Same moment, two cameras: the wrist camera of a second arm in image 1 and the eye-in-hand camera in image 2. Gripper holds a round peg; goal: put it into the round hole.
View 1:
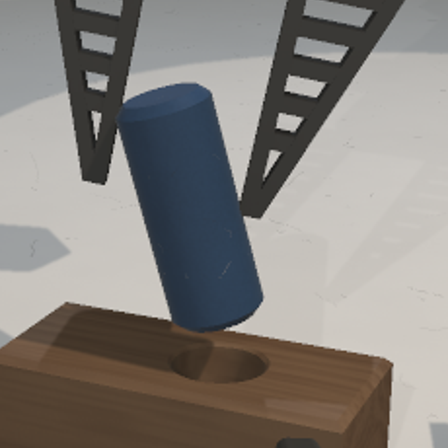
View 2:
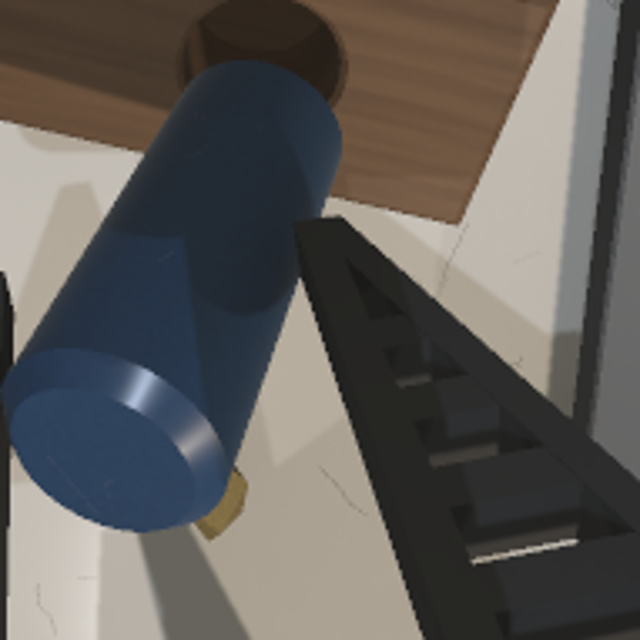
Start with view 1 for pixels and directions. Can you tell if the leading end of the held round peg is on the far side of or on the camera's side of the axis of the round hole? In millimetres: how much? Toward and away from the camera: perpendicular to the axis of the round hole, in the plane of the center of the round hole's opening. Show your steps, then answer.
View 1: leading end at (219, 316), round hole at (218, 361)
View 2: leading end at (262, 124), round hole at (261, 69)
Let g be the gap along the axis, d the offset away from view 1's camera, and s the offset to the right in view 1
s ≈ 0.0 mm
In view 1 it looks 9.4 mm out along the axis: 0.91 g + 0.41 d = 9.4
In view 2 it looks 6.4 mm out along the axis: 0.5 g - 0.86 d - 0.11 s = 6.4
Solving: g = 10.8 mm, d = -1.1 mm
=> Camera's side, 1.1 mm
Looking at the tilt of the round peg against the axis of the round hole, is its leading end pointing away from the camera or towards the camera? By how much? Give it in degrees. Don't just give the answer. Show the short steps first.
If it were straight, the round peg would be seen about 68° from end-on
It's seen about 69° from end-on
Its rear end leans 69 - 68 = 1° away from the camera, so its leading end points towards the camera
=> Towards, 1 degree
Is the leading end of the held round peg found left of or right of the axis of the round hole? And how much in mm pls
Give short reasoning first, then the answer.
Leading end at (219, 316), round hole at (218, 361)
Gap along the axis ≈ 10.8 mm
Pushed straight in, it lands at (218, 364)
Its miss has a component of 0.2 px right
Scale that way ≈ 4.82 px/mm
Offset = 0.2 / 4.82 = 0.0 mm
=> 0.0 mm
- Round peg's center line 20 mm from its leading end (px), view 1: (195, 226)
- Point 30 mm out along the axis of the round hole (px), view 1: (221, 225)
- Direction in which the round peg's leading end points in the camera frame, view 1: [0.27, 0.92, 0.29]
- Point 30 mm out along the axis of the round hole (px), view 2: (259, 221)
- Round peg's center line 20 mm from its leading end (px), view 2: (209, 235)
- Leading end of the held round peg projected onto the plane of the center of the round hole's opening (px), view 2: (262, 77)
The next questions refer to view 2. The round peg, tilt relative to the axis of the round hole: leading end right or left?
Right
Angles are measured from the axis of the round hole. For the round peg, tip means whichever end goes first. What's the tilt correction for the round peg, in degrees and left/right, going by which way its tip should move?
15° left
